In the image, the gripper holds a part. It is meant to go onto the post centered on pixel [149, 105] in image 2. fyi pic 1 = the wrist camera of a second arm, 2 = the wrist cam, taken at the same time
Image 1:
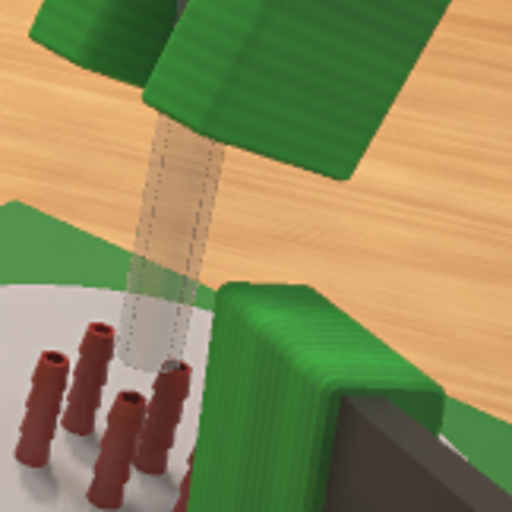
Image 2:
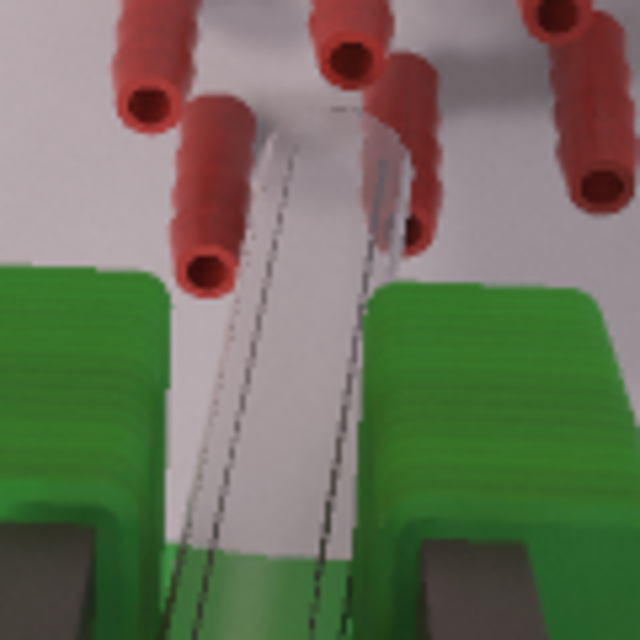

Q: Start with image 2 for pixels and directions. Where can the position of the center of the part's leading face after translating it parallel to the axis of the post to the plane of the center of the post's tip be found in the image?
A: (337, 146)
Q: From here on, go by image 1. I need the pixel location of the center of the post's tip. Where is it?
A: (101, 329)
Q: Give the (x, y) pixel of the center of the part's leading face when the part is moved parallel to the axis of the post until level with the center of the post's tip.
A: (143, 373)
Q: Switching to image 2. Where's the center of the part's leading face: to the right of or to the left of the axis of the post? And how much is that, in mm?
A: right, 8.6 mm
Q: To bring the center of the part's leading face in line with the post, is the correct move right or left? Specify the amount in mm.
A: left, 8.6 mm
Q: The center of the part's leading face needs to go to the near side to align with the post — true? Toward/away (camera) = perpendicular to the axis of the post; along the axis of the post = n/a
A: yes
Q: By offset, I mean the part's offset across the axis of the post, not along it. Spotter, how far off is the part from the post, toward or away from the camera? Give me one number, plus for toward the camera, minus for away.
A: -1.6 mm
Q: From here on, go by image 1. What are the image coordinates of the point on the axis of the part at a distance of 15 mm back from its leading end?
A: (173, 226)
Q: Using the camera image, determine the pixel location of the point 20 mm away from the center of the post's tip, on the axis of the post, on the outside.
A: (143, 165)
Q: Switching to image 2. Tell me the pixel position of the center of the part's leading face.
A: (337, 167)
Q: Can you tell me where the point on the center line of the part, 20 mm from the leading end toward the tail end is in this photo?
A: (289, 431)
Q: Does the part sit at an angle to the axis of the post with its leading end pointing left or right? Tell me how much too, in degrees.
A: right, 5 degrees
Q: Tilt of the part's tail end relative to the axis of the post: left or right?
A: left
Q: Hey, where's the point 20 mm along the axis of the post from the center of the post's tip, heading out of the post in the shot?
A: (123, 364)
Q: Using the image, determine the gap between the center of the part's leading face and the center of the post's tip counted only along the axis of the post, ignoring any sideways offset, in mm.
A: 1.8 mm
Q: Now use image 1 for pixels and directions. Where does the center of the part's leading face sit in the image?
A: (147, 358)
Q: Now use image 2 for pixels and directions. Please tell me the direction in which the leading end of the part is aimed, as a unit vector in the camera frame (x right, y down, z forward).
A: [0.11, -0.57, 0.82]
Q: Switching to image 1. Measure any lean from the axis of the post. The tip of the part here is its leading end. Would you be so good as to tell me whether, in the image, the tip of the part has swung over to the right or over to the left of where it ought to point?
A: It has swung 4° over to the right.
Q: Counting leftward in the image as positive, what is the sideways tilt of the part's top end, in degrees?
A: 4°
